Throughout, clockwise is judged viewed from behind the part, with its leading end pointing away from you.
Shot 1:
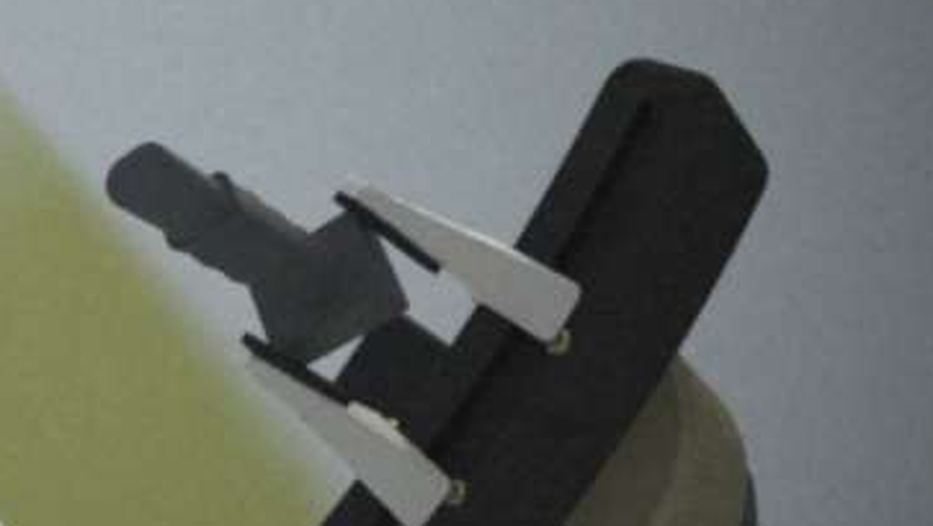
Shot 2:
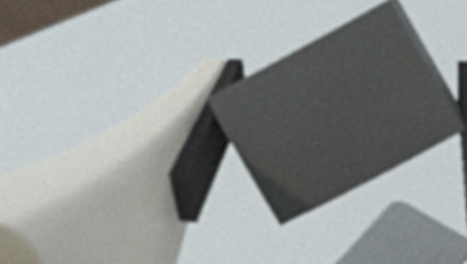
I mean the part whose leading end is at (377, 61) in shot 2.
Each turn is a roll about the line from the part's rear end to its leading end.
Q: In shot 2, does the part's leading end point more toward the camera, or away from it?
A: Away

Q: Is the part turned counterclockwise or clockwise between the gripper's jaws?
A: Counterclockwise

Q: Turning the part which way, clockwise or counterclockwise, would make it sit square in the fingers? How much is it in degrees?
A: 28.9° clockwise

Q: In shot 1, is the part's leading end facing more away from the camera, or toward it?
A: Toward
